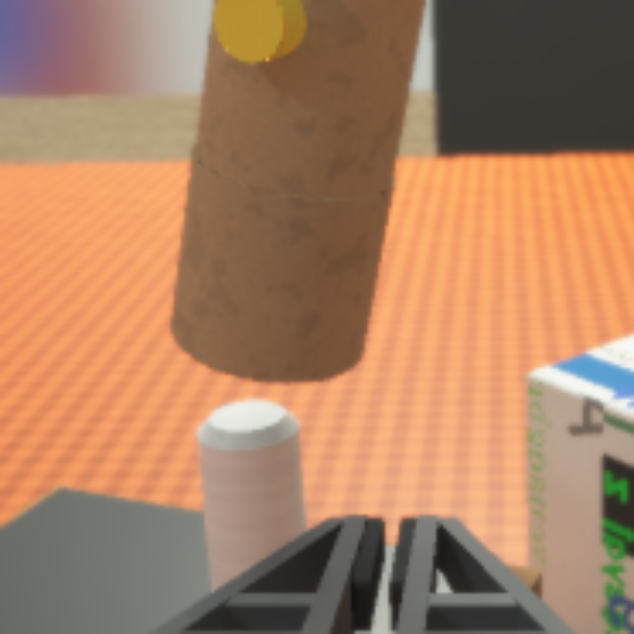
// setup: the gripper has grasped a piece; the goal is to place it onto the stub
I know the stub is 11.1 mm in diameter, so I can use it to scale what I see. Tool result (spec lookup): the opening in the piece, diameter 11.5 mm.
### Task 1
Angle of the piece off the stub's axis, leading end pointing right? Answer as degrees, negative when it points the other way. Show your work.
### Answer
Leading end at (268, 338)
30 mm back along its center line: (311, 64)
If it were straight, that would be at (246, 54)
The difference has a component of 62.6 px right
At about 10.3 px/mm, that's 62.6 / 10.3 = 6.1 mm
Its top leans asin(6.1 / 30) = 12° that way, so its leading end points left
Final answer: -12
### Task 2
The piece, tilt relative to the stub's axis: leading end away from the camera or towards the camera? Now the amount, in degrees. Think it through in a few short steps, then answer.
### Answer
If it were straight, the piece would be seen about 70° from end-on
It's seen about 64° from end-on
Its top leans 70 - 64 = 6° towards the camera, so its leading end points away from the camera
Final answer: 6° away
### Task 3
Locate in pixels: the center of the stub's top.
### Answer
(247, 415)
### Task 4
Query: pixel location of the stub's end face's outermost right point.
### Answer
(284, 411)
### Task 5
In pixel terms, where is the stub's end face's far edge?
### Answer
(246, 401)
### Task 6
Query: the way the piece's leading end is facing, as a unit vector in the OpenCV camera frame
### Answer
[-0.20, 0.91, 0.36]
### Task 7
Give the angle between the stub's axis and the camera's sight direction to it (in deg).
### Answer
67
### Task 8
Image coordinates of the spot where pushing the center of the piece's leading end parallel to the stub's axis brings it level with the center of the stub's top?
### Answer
(274, 414)
